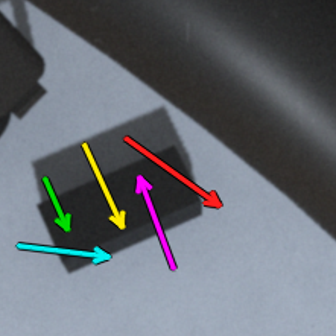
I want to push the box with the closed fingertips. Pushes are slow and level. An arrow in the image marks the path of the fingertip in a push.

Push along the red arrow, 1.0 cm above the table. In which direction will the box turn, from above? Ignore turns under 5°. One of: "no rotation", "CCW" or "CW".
CW
